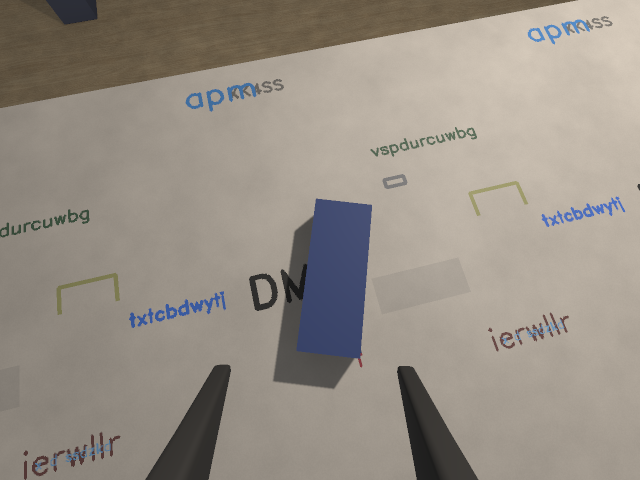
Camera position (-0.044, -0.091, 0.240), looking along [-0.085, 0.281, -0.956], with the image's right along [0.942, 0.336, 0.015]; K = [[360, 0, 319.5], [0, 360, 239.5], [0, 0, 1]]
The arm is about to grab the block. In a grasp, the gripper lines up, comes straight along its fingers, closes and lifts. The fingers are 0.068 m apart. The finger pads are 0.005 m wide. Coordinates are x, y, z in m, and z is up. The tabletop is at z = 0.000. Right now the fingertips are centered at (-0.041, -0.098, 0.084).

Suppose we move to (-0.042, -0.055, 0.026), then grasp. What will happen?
It's held firmly, and lifts cleanly.

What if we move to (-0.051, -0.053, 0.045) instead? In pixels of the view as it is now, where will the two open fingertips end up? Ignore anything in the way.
(263, 277) and (386, 278)

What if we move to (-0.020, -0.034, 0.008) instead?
(326, 275) and (430, 277)

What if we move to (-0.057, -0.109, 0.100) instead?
(167, 384) and (356, 385)

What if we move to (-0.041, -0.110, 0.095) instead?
(211, 401) and (394, 402)

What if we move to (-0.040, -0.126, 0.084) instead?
(204, 442) and (381, 443)

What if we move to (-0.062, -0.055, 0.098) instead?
(220, 246) and (386, 248)

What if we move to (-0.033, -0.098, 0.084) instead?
(249, 375) and (416, 376)

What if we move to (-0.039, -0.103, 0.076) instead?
(236, 380) and (395, 381)
